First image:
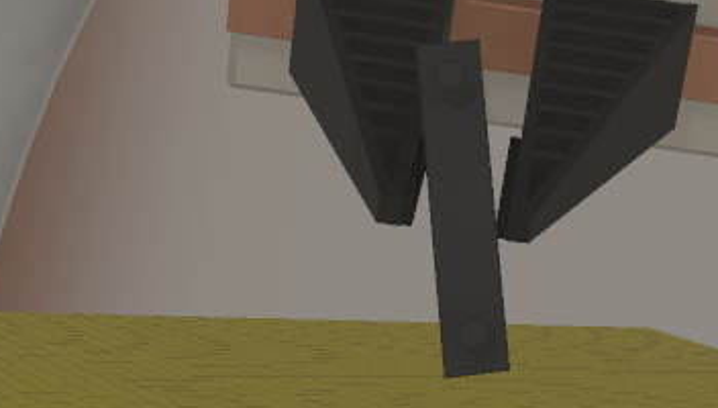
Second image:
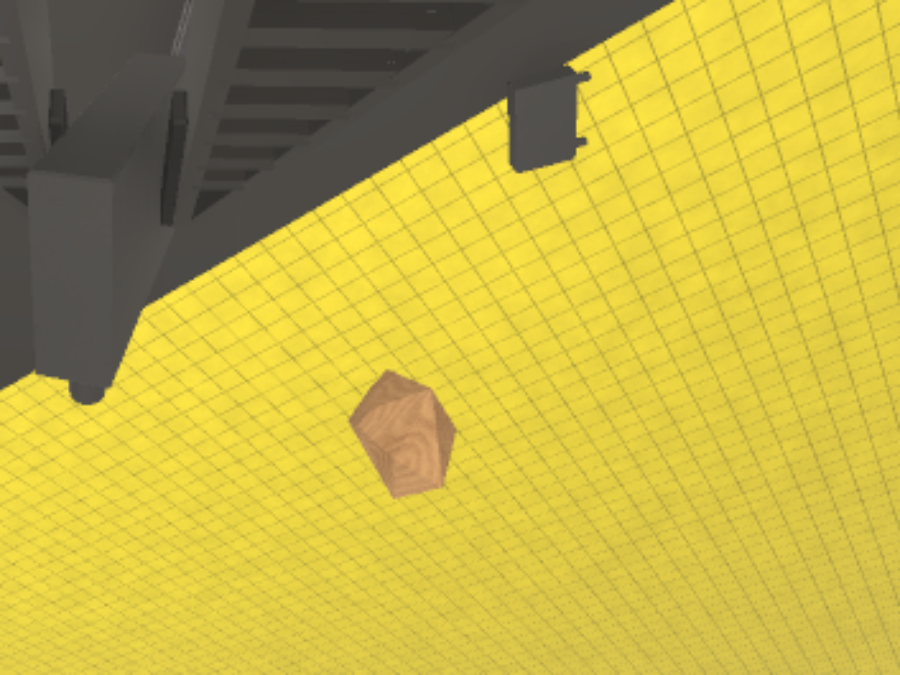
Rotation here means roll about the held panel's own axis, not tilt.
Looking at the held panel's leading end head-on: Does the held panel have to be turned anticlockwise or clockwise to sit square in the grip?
Clockwise
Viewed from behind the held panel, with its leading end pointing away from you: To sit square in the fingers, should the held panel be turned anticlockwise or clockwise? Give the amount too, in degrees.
Anticlockwise, 14 degrees
